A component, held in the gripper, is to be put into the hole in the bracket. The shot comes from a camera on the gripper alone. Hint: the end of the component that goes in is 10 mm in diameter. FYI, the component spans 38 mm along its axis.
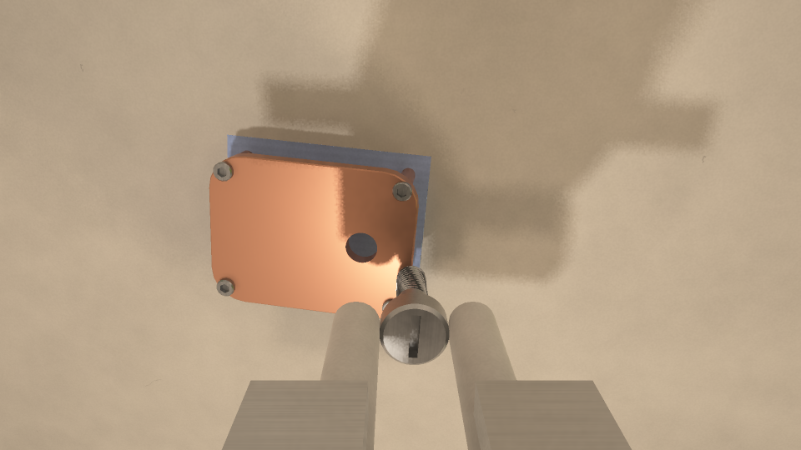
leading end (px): (411, 278)
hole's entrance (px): (361, 247)
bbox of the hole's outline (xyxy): [345, 232, 377, 262]
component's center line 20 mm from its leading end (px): (412, 306)
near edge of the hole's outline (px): (365, 233)
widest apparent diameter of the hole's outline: 32 px
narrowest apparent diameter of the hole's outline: 29 px
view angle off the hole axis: 24°
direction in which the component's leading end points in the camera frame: [0.00, -0.33, 0.94]
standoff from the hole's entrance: 2 mm
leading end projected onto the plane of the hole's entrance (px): (411, 276)
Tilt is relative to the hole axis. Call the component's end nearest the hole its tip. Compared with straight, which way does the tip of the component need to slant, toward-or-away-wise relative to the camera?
Toward the camera
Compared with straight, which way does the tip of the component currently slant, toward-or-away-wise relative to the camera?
Away from the camera
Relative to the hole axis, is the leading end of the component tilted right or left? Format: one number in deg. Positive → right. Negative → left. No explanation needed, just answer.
-6
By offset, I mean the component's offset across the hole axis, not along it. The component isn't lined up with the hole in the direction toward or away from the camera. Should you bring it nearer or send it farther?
Nearer
